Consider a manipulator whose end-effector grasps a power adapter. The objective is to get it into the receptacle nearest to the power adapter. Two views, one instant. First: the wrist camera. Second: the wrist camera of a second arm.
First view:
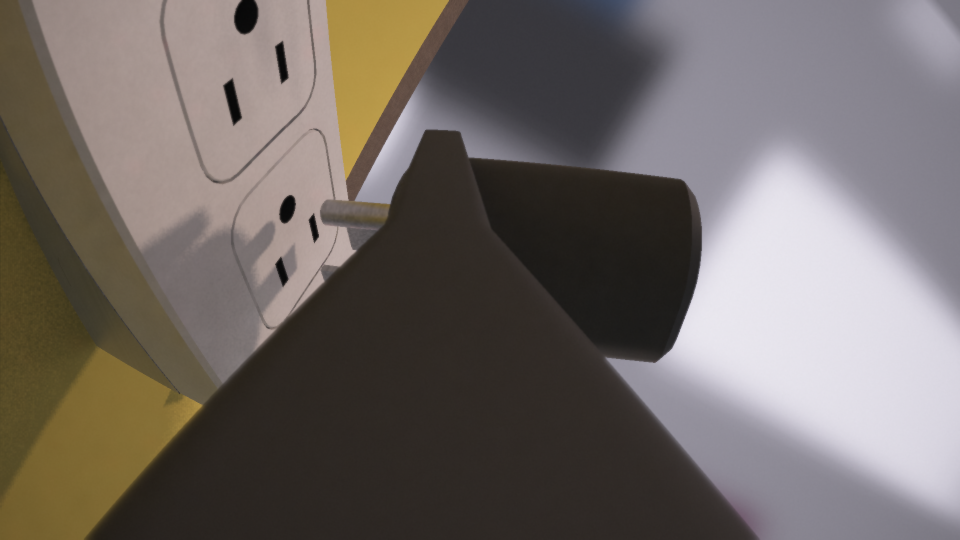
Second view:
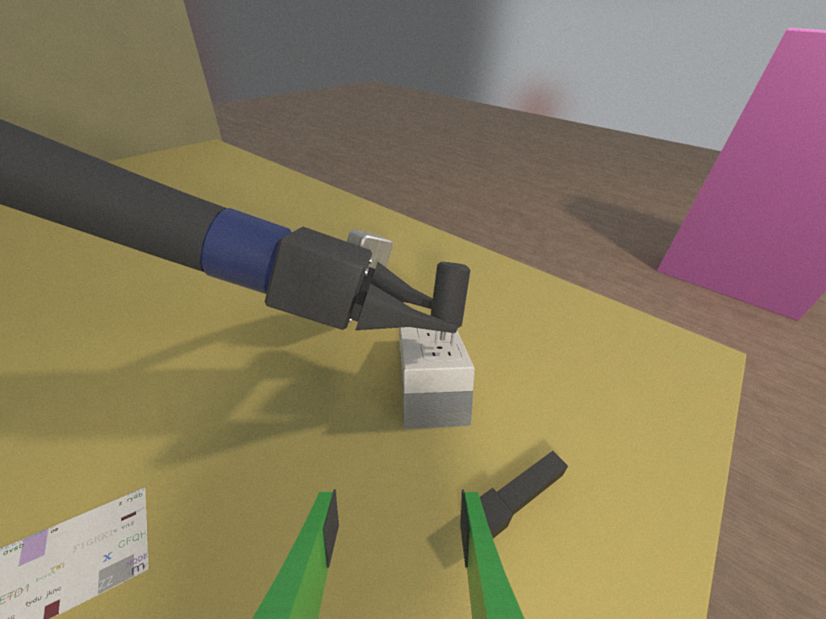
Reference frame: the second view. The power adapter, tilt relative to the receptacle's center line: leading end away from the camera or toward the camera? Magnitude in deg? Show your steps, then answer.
If it were straight, the power adapter would be seen about 64° from end-on
It's seen about 72° from end-on
Its tail end leans 72 - 64 = 8° away from the camera, so its leading end points toward the camera
Final answer: toward, 8°

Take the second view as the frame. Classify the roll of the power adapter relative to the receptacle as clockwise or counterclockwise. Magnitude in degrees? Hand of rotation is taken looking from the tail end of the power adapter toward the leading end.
clockwise, 4°
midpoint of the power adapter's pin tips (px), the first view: [331, 236]
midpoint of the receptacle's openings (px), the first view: [293, 231]
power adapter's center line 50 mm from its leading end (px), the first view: [602, 266]
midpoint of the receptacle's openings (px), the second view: [440, 350]
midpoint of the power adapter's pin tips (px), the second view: [442, 342]
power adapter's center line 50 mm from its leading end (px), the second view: [451, 281]
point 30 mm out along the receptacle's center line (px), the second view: [441, 317]
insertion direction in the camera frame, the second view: [-0.01, 0.93, 0.36]
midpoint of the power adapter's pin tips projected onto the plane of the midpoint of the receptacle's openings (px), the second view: [442, 350]
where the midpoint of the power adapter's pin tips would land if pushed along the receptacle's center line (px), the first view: [297, 226]

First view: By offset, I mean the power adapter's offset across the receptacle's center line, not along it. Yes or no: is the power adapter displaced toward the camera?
No

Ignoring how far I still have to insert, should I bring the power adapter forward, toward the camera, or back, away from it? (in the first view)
I should bring it forward.
